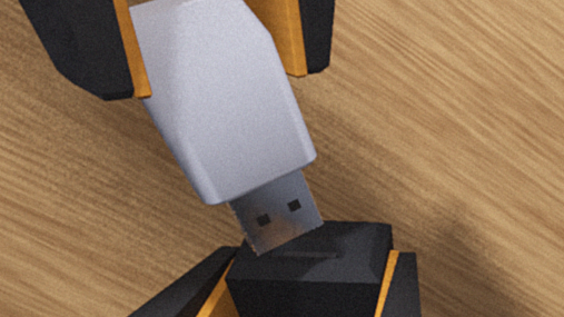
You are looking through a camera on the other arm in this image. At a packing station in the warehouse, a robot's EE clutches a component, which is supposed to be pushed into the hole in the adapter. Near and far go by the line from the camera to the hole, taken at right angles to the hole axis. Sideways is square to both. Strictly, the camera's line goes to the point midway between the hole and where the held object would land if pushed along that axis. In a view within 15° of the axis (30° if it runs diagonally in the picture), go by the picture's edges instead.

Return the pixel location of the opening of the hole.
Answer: (310, 247)
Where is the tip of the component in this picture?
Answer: (287, 234)
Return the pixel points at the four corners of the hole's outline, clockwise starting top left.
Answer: (279, 237), (347, 240), (342, 258), (271, 256)
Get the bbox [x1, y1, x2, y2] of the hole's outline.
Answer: [271, 237, 347, 258]
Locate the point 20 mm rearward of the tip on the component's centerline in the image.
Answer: (234, 126)
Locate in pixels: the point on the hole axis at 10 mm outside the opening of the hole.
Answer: (299, 203)
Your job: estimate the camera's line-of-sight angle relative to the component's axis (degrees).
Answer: 58
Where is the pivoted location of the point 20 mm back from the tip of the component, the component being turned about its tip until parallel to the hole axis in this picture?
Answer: (257, 125)
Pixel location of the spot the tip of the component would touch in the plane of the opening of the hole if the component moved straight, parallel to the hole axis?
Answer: (296, 267)
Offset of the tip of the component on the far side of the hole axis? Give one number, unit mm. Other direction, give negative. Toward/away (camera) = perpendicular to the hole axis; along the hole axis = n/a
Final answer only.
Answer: -5
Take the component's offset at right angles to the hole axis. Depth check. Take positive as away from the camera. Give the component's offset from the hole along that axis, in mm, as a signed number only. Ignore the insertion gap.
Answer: -5
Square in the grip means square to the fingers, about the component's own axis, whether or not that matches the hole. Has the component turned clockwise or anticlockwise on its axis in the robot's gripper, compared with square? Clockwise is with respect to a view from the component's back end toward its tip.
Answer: Clockwise
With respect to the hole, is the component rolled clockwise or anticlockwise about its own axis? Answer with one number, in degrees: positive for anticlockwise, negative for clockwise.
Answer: 38
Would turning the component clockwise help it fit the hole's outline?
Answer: Yes.
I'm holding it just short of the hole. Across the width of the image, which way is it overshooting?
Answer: To the left.
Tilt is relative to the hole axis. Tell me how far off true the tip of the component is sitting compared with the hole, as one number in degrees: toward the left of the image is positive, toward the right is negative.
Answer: -9°
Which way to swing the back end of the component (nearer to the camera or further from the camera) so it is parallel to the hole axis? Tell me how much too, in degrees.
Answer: 4° nearer
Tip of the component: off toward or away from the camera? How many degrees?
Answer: Toward, 4°
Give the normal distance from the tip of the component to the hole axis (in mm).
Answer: 6
